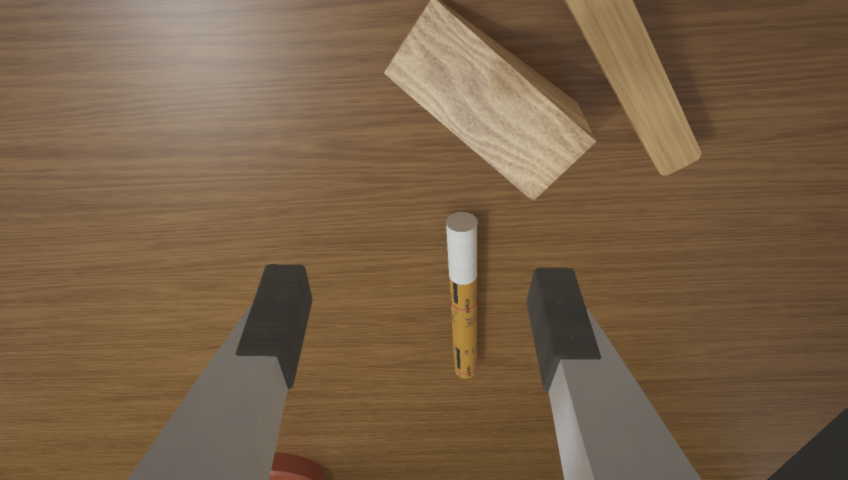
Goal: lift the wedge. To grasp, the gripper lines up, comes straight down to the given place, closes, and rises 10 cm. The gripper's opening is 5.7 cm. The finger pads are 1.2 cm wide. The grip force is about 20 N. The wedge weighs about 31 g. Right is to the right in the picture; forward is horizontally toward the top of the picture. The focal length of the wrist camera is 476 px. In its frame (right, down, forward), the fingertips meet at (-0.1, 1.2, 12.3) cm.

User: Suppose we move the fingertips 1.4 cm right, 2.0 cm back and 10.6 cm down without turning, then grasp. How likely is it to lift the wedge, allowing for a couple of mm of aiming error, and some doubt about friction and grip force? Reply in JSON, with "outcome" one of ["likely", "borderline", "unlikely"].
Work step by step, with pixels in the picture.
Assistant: Open fingertips: (390, 137) and (516, 139)
Their height above the table: 0.8 cm
Way in: a finger hits the wedge at (544, 182).
Answer: {"outcome": "unlikely"}
